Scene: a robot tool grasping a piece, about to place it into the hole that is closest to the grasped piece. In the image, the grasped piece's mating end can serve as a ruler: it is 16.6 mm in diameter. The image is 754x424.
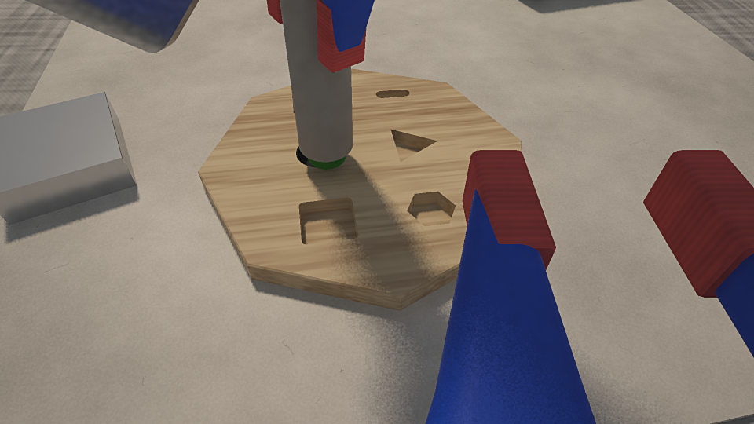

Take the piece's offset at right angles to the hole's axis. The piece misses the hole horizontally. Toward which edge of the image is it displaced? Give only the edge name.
right

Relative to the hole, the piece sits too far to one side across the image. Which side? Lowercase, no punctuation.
right

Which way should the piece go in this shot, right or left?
It should go left.

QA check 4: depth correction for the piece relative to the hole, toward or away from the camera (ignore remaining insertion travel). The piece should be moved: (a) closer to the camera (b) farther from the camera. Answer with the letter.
b

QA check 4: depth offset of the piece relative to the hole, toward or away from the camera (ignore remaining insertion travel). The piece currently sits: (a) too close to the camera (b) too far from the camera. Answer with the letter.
a

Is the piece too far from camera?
No
